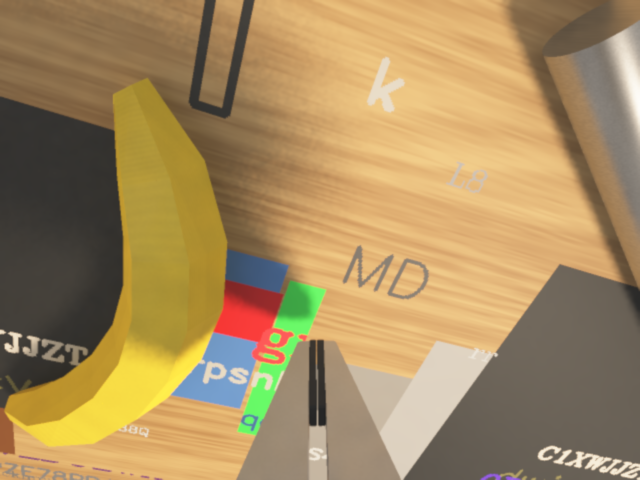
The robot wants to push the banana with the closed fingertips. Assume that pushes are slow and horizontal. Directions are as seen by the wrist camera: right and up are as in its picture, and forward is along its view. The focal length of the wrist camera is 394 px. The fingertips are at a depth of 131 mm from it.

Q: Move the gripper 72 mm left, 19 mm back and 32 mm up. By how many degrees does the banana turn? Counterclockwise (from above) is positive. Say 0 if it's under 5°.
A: 43

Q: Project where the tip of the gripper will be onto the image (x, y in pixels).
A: [63, 255]

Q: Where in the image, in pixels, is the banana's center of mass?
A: [134, 330]

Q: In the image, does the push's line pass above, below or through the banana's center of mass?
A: Above it

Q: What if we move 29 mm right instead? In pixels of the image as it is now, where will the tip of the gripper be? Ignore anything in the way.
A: [404, 348]

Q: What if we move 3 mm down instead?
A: [316, 358]

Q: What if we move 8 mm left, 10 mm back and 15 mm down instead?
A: [291, 405]
